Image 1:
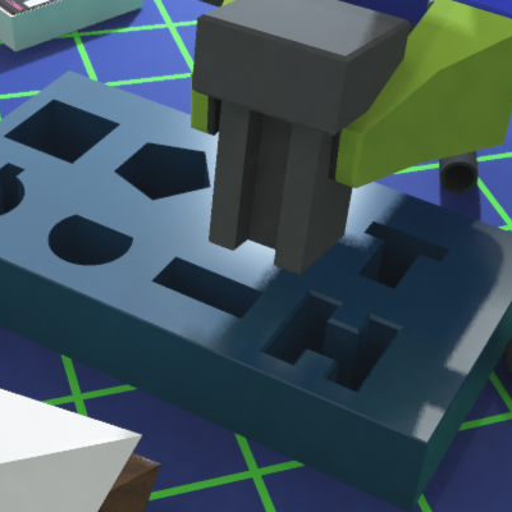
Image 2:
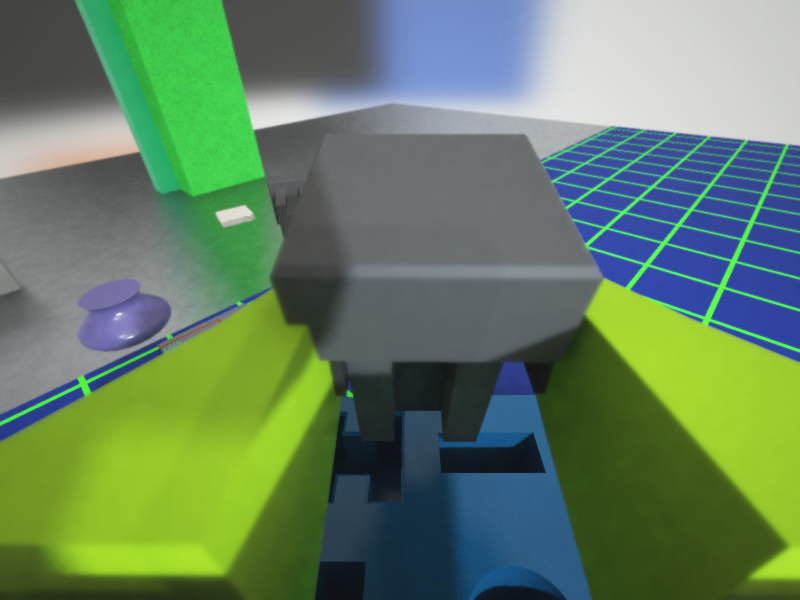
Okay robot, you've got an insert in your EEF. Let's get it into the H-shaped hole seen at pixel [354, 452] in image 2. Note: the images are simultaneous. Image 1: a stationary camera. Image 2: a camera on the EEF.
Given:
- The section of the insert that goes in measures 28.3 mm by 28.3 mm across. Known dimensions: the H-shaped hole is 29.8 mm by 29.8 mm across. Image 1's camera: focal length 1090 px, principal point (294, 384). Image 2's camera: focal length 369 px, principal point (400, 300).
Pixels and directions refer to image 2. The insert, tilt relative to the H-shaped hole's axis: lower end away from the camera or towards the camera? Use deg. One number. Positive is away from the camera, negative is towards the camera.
11

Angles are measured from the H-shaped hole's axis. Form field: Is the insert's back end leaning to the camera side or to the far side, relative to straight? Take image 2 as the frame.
The back end leans 11° to the camera side.

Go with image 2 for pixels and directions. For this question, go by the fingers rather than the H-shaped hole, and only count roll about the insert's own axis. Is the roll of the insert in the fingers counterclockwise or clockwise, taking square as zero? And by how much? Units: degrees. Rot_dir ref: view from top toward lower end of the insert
0°
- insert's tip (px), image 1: (277, 240)
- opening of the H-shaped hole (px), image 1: (333, 338)
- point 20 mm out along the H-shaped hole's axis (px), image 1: (340, 287)
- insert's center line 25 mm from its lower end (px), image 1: (288, 157)
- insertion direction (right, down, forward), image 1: [-0.07, 0.69, 0.72]
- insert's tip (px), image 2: (417, 392)
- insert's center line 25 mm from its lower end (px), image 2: (420, 336)
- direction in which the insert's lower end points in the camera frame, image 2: [0.00, 0.69, 0.72]
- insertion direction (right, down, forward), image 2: [0.04, 0.81, 0.58]
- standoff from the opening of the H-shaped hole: 28.1 mm
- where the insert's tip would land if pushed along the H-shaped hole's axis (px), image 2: (418, 450)
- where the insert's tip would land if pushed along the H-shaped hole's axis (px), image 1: (271, 314)

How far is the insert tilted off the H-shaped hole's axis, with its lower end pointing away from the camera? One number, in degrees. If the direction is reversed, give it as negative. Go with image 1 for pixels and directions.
-11

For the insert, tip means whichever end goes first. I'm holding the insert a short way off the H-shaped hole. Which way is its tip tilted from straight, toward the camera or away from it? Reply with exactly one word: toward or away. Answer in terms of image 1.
toward
